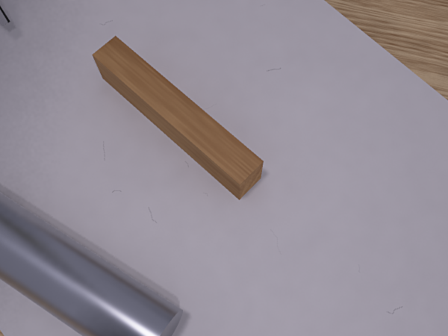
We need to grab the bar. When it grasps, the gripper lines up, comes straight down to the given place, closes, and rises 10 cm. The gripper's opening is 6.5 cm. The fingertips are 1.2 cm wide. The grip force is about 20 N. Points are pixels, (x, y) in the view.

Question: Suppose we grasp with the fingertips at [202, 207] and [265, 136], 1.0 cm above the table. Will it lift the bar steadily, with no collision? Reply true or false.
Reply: true
